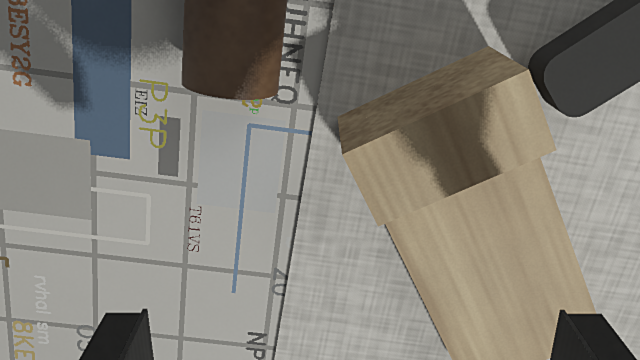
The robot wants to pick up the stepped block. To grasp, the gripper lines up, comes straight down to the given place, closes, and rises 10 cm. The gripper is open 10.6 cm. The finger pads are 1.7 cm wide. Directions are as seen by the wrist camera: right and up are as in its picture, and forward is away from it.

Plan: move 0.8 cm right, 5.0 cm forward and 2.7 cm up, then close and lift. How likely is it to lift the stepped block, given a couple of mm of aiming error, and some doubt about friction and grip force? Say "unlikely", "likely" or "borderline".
unlikely
